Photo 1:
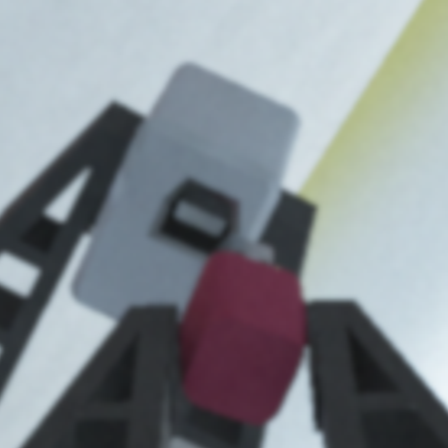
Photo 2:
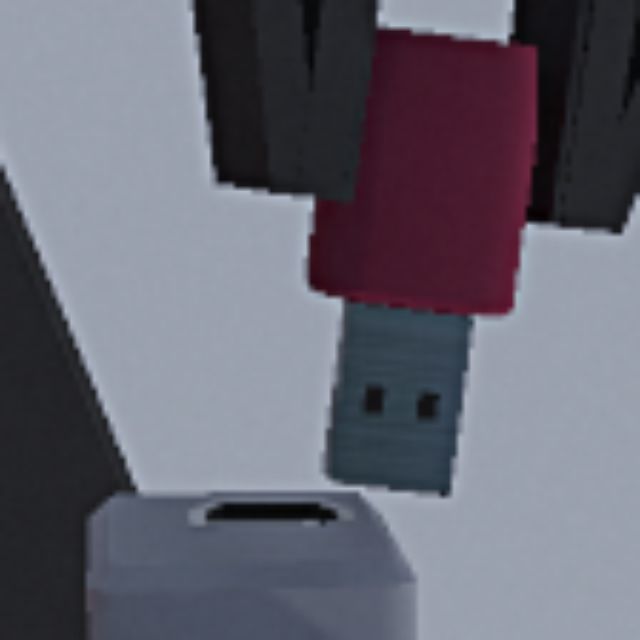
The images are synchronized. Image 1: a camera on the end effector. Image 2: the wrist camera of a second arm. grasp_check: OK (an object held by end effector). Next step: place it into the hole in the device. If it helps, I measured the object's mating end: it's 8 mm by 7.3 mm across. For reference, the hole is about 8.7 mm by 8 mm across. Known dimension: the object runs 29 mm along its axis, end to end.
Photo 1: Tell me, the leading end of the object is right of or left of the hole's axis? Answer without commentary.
Right

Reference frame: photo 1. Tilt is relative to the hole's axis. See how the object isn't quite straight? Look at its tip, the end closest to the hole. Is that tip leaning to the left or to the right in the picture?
Left

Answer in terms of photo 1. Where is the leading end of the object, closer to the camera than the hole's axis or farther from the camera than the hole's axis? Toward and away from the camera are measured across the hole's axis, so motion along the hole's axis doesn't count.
Farther
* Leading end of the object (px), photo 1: [241, 264]
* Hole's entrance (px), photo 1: [199, 221]
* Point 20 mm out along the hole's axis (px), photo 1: [172, 282]
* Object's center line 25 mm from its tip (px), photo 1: [243, 354]
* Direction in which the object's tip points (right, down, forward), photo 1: [-0.03, -0.37, 0.93]
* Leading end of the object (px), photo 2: [382, 483]
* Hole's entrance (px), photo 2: [270, 513]
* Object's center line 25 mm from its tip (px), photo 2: [431, 104]
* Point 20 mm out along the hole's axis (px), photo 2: [266, 212]
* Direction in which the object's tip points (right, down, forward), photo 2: [-0.13, 0.99, 0.09]
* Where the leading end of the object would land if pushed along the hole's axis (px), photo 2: [382, 515]
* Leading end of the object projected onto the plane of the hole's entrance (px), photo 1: [243, 257]

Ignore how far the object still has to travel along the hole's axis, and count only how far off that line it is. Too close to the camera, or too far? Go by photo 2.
Too close.

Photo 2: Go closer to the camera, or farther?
Farther.
